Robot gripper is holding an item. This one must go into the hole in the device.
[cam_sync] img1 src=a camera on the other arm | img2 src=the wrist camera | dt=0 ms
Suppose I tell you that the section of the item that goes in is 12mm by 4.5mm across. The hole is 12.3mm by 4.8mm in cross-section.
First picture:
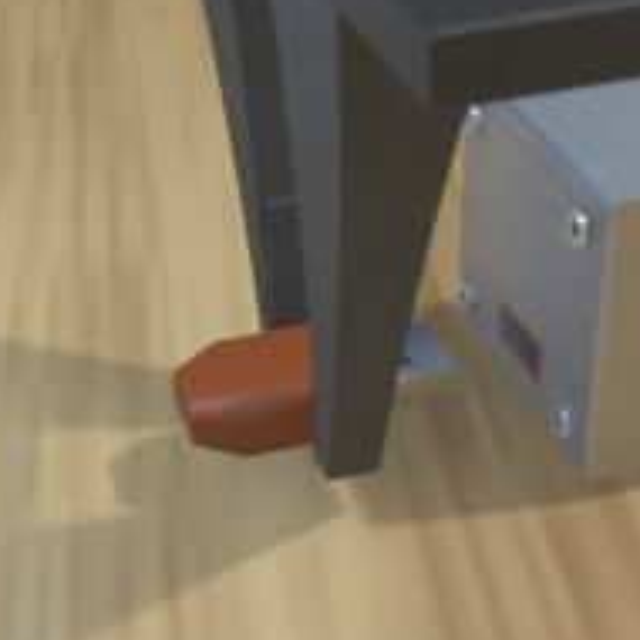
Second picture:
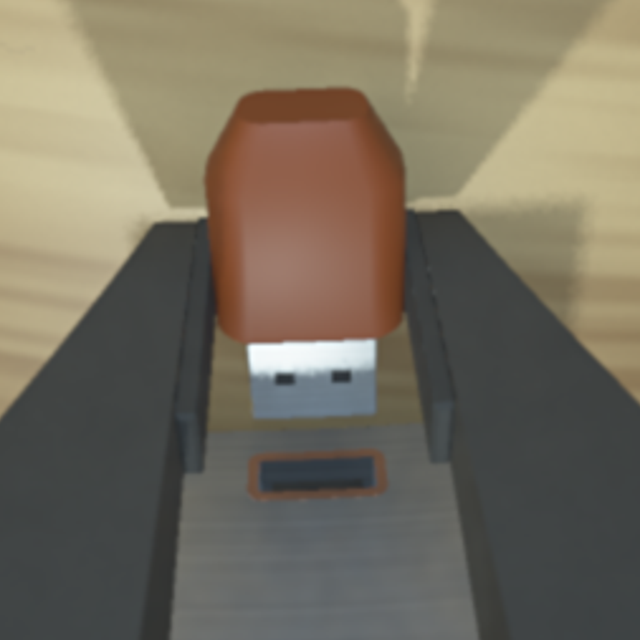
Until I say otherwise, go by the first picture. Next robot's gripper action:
It's lined up and straight, so push it straight in.
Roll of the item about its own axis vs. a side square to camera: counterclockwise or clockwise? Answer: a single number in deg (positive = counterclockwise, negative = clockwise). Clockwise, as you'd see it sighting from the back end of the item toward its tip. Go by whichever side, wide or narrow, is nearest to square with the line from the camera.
-36
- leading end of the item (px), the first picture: (440, 357)
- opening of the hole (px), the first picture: (520, 341)
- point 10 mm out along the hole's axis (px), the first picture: (447, 355)
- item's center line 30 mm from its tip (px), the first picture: (214, 401)
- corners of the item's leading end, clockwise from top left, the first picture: (424, 319), (457, 367), (456, 396), (423, 347)
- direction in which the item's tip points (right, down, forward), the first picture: [0.97, -0.19, 0.17]
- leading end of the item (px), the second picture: (314, 403)
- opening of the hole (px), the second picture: (317, 474)
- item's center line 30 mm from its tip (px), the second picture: (303, 147)
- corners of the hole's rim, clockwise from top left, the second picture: (258, 460), (373, 456), (377, 487), (258, 492)
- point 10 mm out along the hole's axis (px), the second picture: (314, 410)
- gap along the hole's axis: 11 mm
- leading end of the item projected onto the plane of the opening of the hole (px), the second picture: (317, 474)
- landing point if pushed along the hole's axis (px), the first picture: (520, 341)
